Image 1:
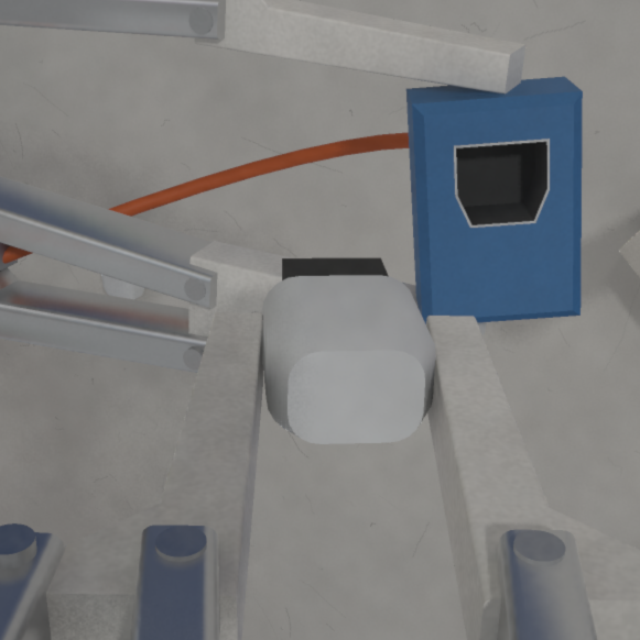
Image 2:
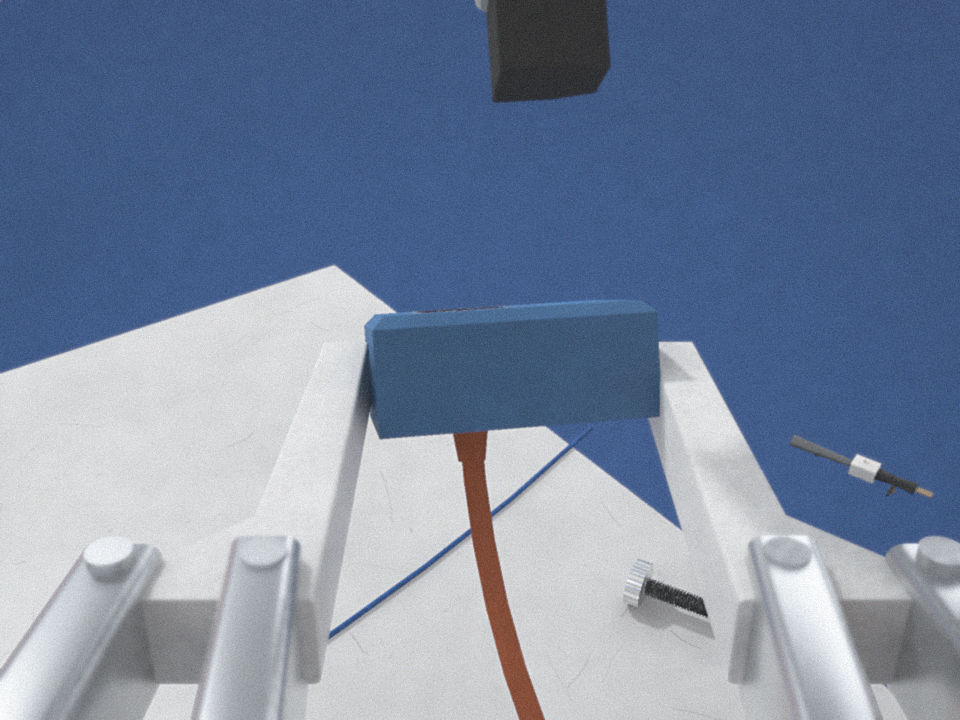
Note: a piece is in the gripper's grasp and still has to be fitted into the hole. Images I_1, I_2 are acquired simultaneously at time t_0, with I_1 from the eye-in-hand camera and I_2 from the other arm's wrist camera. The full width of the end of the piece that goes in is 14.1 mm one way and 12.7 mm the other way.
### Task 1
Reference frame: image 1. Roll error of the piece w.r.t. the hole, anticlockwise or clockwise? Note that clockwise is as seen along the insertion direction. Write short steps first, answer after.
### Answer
Across its leading end, its midline runs from x=281, y=299 to x=378, y=298
Matched to the hole, that would run from x=281, y=303 to x=378, y=294
So it's rolled about 5° clockwise
Answer: clockwise
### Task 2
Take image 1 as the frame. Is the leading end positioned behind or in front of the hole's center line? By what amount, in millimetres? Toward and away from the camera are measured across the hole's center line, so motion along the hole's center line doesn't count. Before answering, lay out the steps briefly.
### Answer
Image 1: leading end at x=330, y=299, hole at x=502, y=184
Image 2: leading end at x=550, y=84, hole at x=462, y=309
Let g be the gap along the axis, d the offset away from image 1's camera, and s the offset to the right in image 1
s ≈ -29.8 mm
In image 1 it looks 1.8 mm out along the axis: 0.29 g + 0.92 d + 0.26 s = 1.8
In image 2 it looks 25.7 mm out along the axis: 1.0 g + 0.01 d + 0.01 s = 25.7
Solving: g = 26.0 mm, d = 2.2 mm
Answer: behind, 2.2 mm
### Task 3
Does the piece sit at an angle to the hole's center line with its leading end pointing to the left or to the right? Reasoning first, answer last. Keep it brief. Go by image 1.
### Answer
Leading end at x=330, y=299
30 mm back along its center line: x=352, y=384
If it were straight, that would be at x=332, y=384
The difference has a component of 19.9 px to the right
At about 8.25 px/mm, that's 19.9 / 8.25 = 2.4 mm
Its back end leans asin(2.4 / 30) = 5° that way, so its leading end points to the left
Answer: left
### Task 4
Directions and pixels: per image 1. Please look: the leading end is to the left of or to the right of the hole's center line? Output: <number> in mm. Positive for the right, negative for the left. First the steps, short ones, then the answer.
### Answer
Leading end at x=330, y=299, hole at x=502, y=184
Gap along the axis ≈ 26.1 mm
Pushed straight in, it lands at x=329, y=244
Its miss has a component of 182.4 px to the left
Scale that way ≈ 6.12 px/mm
Offset = 182.4 / 6.12 = 29.8 mm
Answer: -29.8
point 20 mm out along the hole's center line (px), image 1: x=522, y=218
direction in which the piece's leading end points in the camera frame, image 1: [-0.08, -0.37, 0.93]
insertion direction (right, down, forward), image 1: [0.00, -0.37, 0.93]
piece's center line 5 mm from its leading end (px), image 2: x=547, y=42
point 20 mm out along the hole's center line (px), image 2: x=453, y=170
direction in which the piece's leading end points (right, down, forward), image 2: [0.07, 1.00, -0.03]
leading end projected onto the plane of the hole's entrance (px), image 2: x=562, y=307
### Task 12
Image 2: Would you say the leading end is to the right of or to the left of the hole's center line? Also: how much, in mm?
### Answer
right, 13.0 mm
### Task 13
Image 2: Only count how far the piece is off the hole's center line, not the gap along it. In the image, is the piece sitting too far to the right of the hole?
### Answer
Yes
